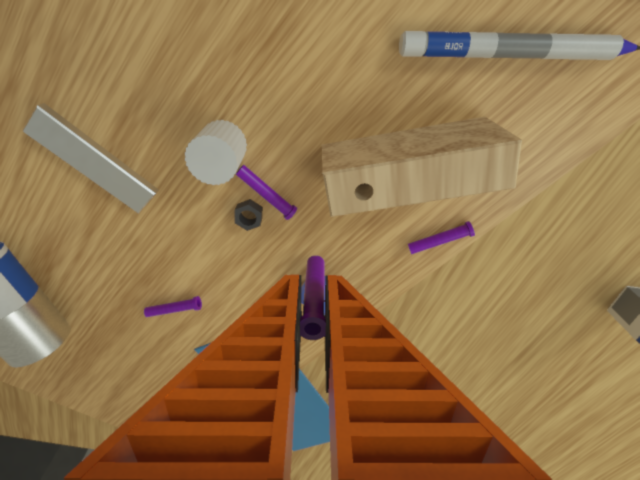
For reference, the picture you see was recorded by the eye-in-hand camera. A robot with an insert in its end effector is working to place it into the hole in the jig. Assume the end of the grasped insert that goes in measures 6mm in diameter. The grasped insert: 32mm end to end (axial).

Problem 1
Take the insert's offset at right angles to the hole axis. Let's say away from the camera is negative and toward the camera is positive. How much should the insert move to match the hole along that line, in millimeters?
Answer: +11.7 mm
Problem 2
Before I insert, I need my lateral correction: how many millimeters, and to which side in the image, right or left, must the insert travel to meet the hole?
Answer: 20.2 mm, right
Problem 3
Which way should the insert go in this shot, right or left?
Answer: It should go right.
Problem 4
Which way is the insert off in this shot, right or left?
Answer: It's off to the left.
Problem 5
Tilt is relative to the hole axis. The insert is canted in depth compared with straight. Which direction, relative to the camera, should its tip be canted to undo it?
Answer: Toward the camera
